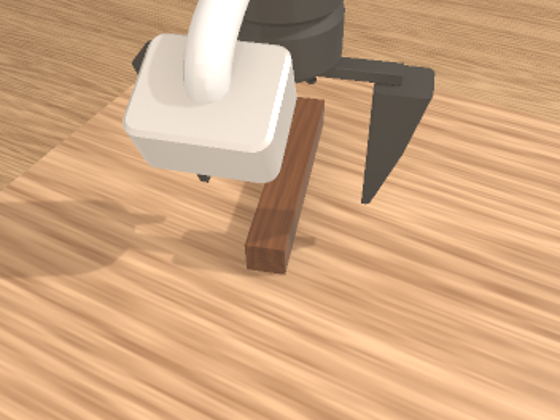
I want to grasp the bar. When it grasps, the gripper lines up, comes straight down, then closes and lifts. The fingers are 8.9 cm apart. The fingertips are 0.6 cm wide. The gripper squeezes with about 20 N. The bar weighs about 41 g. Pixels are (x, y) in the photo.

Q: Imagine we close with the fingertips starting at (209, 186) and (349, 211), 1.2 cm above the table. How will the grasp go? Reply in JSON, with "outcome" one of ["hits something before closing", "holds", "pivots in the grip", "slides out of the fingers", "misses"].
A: {"outcome": "holds"}
